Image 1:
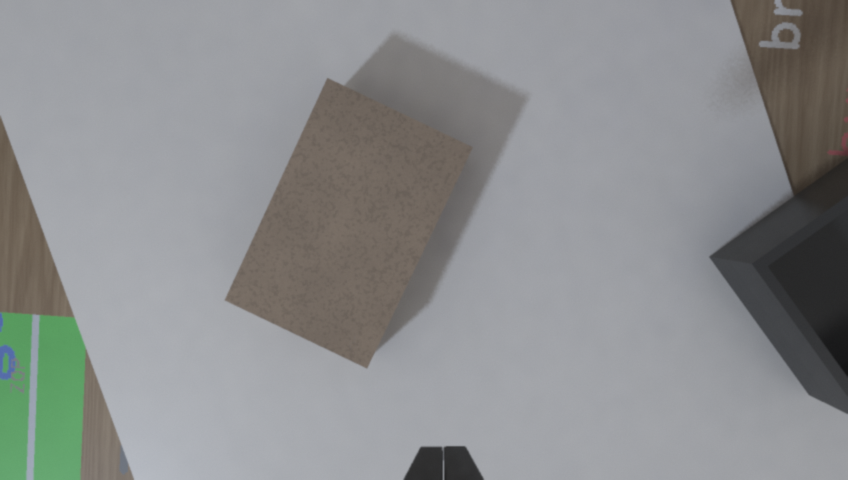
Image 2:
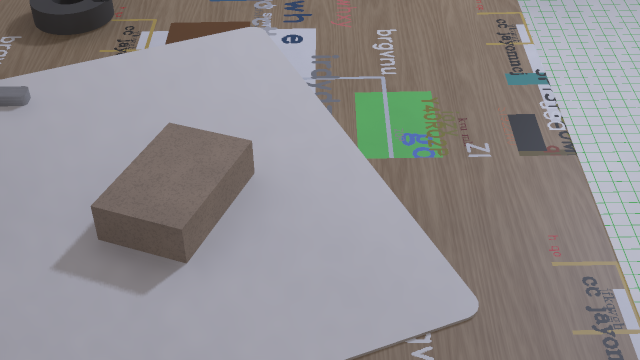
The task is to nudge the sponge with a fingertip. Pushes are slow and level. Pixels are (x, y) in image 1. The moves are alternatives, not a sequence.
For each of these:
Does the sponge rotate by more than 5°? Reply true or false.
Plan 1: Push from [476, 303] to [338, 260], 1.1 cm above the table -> true
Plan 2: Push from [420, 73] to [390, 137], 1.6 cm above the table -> false
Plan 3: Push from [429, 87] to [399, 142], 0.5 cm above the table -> false
